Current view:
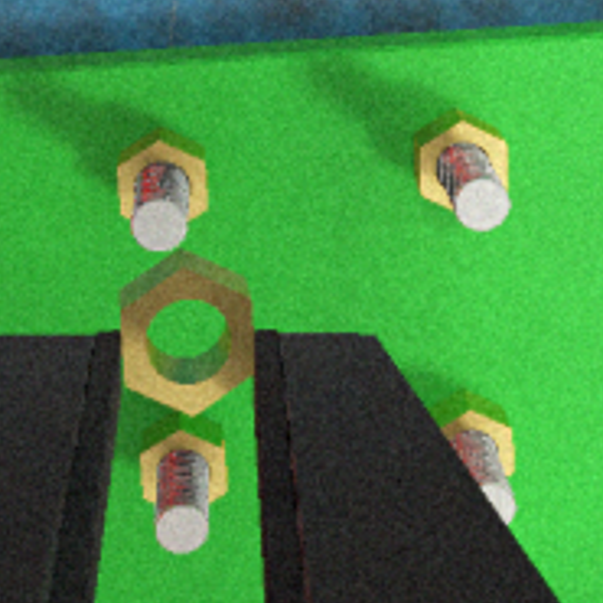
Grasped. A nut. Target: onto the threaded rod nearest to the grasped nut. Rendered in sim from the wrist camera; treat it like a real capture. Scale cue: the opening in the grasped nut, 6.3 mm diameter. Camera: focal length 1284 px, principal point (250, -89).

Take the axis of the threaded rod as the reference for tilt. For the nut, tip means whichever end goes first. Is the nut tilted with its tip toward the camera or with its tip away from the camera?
It's tilted 8° with its tip away from the camera.
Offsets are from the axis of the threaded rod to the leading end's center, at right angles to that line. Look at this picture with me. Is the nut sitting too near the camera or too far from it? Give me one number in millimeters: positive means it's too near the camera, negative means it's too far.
+7.5 mm
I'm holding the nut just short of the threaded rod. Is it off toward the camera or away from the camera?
It's off toward the camera.
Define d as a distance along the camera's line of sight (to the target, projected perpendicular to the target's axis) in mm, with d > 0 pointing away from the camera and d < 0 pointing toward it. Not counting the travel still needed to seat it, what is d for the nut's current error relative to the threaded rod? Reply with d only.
-7.5
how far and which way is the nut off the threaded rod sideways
2.9 mm right
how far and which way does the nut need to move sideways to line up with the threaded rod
2.9 mm left
